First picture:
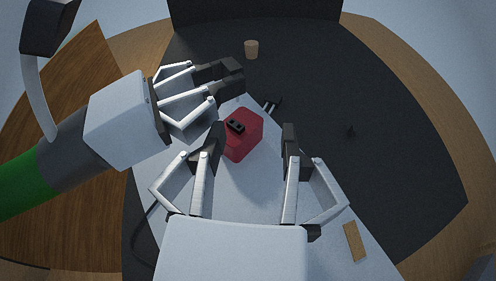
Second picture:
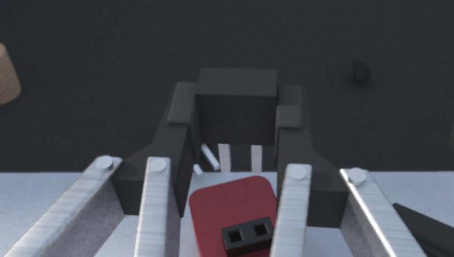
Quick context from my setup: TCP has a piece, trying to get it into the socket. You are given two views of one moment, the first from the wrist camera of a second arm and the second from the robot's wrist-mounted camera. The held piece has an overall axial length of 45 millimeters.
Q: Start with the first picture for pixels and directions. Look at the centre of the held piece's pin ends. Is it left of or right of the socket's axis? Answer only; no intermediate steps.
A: Right
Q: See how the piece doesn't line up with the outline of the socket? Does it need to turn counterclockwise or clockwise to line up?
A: counterclockwise
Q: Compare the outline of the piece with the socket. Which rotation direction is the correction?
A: Counterclockwise
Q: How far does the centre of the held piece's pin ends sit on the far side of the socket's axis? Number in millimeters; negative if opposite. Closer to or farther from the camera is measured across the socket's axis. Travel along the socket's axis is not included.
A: 4
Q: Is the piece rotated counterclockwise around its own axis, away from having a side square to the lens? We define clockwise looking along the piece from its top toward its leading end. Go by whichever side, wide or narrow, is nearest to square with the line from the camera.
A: Yes
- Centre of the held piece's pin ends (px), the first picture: [234, 97]
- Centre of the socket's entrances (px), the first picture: [235, 123]
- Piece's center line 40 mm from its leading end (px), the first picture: [231, 67]
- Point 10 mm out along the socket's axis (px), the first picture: [234, 118]
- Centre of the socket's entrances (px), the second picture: [248, 232]
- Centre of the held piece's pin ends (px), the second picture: [241, 169]
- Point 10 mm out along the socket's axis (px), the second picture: [248, 220]
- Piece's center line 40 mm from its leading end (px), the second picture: [237, 92]
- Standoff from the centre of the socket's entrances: 40 mm
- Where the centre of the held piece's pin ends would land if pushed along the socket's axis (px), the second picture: [243, 223]
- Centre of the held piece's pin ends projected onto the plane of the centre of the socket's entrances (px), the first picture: [237, 121]
